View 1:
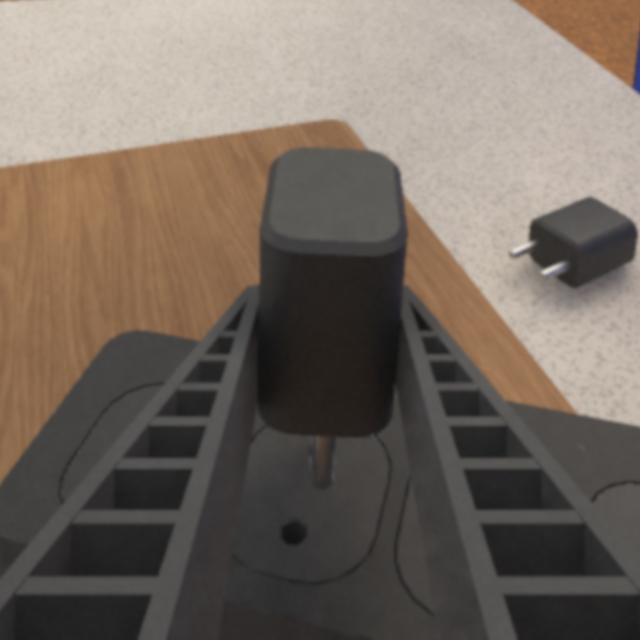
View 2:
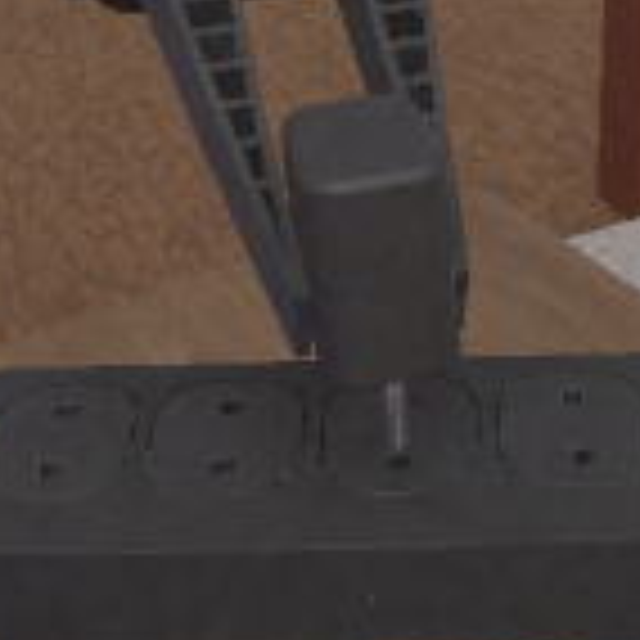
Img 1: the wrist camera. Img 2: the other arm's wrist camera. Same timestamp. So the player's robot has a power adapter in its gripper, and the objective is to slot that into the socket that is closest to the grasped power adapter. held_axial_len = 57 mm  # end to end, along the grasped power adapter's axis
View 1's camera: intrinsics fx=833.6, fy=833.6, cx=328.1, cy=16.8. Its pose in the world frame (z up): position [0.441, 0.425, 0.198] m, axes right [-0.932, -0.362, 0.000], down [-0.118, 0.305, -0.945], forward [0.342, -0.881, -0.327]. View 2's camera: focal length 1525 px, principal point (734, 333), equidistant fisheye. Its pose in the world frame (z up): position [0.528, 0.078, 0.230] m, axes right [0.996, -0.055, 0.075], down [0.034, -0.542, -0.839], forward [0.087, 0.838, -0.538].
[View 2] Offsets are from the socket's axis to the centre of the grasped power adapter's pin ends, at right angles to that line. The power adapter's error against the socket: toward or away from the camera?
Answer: Toward

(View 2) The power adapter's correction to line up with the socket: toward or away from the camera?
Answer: Away

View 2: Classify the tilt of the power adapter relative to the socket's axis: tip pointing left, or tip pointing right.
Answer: right

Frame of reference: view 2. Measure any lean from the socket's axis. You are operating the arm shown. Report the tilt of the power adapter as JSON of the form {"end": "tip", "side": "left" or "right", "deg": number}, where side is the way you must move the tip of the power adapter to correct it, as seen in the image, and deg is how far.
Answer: {"end": "tip", "side": "left", "deg": 2.3}

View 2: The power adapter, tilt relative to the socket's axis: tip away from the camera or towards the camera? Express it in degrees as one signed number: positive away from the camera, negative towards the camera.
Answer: 0.2

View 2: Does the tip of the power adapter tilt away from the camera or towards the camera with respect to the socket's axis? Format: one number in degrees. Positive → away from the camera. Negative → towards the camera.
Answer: 0.2
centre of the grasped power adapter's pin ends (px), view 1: (322, 440)
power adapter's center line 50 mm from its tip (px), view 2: (363, 171)
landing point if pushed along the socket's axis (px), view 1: (322, 470)

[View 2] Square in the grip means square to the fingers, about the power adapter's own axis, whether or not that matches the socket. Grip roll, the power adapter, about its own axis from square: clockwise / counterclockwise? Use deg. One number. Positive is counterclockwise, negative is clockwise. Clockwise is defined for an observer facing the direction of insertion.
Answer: -1.1

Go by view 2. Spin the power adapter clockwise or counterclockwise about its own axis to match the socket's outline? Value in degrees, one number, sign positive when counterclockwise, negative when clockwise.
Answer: -13.9

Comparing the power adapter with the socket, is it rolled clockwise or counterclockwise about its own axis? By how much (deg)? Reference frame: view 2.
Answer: counterclockwise, 13.9 degrees
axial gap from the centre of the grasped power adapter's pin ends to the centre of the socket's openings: 7.7 mm
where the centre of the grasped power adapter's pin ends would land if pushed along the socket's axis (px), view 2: (391, 446)
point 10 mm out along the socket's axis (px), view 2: (397, 387)

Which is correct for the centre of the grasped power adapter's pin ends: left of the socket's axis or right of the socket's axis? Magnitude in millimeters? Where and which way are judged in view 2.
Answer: left, 1.9 mm

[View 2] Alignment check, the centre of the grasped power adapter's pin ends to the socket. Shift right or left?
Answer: right
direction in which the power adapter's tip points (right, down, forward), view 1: [-0.04, 0.94, 0.33]
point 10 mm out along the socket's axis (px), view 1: (307, 449)
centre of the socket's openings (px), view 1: (308, 489)
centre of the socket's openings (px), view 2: (400, 430)
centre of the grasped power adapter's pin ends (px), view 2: (388, 413)
